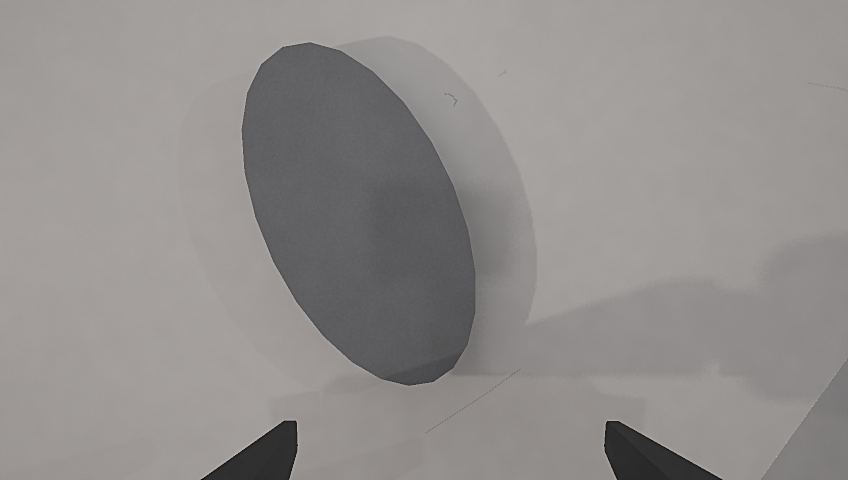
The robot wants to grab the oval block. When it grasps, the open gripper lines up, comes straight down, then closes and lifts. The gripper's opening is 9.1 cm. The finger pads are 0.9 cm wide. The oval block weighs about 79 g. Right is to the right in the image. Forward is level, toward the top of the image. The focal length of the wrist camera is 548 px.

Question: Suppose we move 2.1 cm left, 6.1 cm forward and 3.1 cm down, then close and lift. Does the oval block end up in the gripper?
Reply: Yes

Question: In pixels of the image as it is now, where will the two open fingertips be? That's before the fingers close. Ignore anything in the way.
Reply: [247, 216] and [523, 217]

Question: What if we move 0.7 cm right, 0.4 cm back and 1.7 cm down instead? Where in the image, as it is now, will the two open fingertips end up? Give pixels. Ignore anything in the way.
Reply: [330, 419] and [608, 419]
